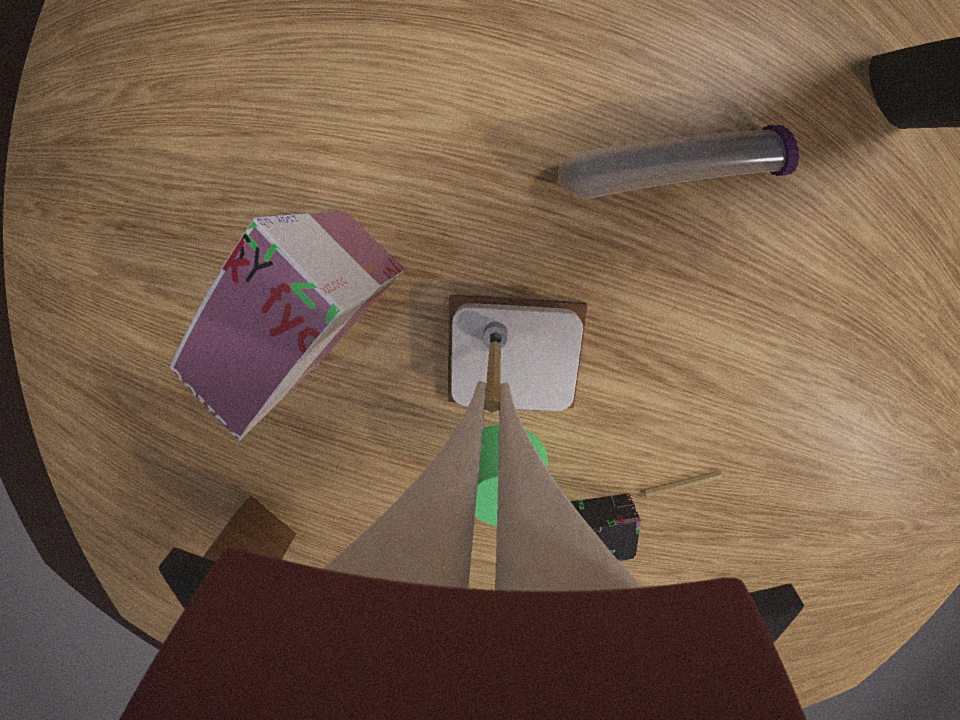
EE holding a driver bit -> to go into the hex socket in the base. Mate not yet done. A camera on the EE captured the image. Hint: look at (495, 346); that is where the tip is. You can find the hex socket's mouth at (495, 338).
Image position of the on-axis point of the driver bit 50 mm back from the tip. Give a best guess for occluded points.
(492, 403)

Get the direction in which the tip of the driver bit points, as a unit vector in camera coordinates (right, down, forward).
[0.05, -0.36, 0.93]

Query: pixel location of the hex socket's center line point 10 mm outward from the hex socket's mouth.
(494, 346)

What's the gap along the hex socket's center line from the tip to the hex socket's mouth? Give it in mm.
8 mm

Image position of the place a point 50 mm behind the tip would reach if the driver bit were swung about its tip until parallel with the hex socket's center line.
(492, 403)

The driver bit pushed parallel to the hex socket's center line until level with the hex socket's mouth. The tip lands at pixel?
(495, 340)

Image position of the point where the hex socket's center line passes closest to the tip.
(494, 344)

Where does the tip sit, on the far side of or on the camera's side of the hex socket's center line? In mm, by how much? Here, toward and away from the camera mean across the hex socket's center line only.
far side, 1 mm

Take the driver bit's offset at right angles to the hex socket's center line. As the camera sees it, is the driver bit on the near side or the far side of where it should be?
the far side

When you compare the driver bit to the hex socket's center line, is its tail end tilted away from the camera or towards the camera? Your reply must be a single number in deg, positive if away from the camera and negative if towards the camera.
0
